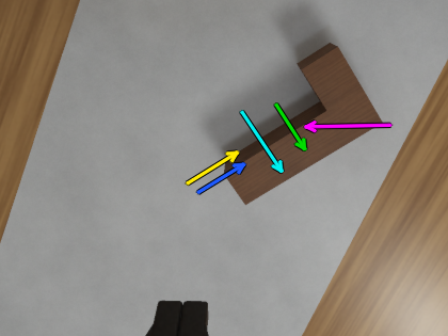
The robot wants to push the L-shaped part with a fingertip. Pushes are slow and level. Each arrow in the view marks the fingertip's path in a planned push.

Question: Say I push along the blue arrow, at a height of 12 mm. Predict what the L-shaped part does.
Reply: It slides along with almost no turn.
